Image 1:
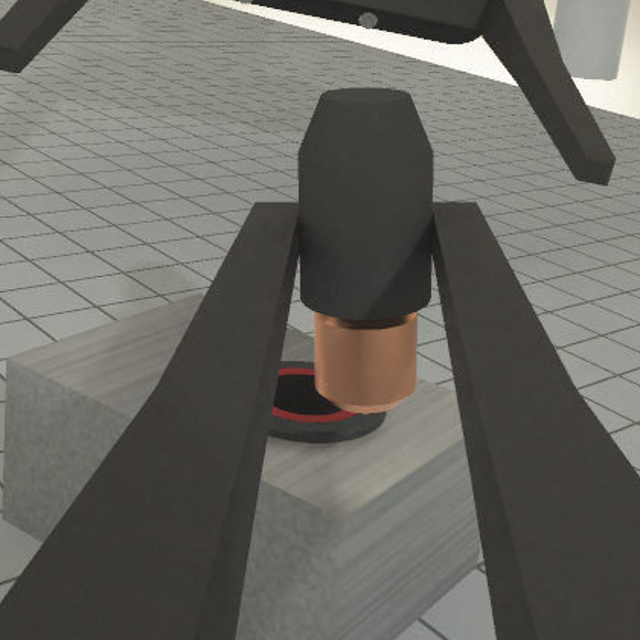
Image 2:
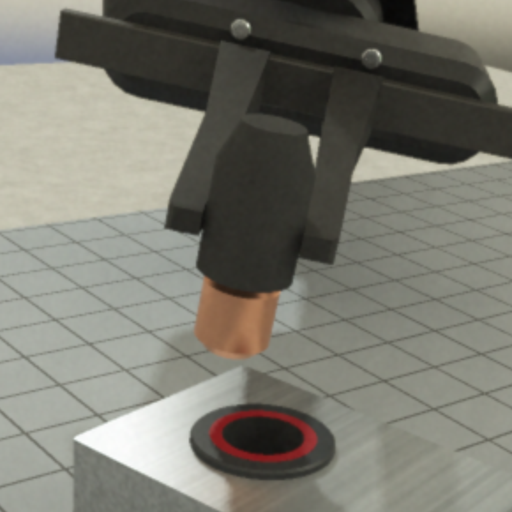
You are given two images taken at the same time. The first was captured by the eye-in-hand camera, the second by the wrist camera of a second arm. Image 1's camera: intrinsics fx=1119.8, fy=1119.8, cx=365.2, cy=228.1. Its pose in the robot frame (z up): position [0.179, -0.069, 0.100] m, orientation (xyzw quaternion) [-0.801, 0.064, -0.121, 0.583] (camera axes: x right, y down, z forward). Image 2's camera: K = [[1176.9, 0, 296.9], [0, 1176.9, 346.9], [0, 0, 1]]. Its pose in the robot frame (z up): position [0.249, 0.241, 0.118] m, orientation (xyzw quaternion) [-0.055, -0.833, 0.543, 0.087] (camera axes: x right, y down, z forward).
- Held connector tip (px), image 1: (365, 397)
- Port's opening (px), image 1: (305, 394)
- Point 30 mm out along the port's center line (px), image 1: (328, 196)
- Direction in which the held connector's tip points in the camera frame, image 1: [0.00, 0.96, 0.29]
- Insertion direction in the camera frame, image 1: [-0.12, 0.95, 0.29]
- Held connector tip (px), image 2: (229, 347)
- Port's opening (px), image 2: (263, 435)
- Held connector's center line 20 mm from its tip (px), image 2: (251, 239)
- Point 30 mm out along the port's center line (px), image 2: (277, 261)
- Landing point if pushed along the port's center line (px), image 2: (226, 389)
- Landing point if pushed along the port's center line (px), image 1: (358, 452)
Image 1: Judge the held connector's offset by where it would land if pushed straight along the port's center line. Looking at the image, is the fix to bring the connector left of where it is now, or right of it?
The fix is to bring it left.
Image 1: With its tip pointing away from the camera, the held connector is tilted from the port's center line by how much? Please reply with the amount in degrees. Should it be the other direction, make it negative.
0
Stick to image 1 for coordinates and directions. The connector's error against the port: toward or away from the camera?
Toward
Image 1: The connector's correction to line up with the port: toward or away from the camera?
Away
